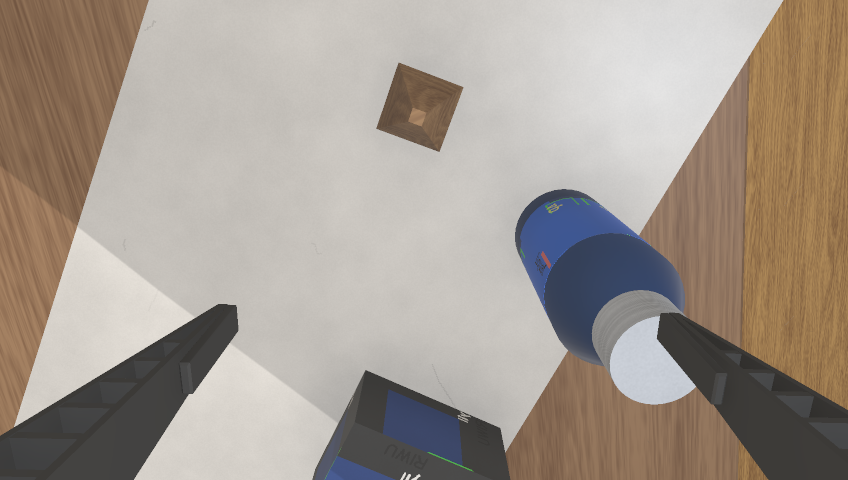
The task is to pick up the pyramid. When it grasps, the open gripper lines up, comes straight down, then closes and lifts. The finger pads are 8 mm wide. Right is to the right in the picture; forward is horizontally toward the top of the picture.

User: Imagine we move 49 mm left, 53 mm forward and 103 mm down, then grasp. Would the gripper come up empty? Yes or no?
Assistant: No
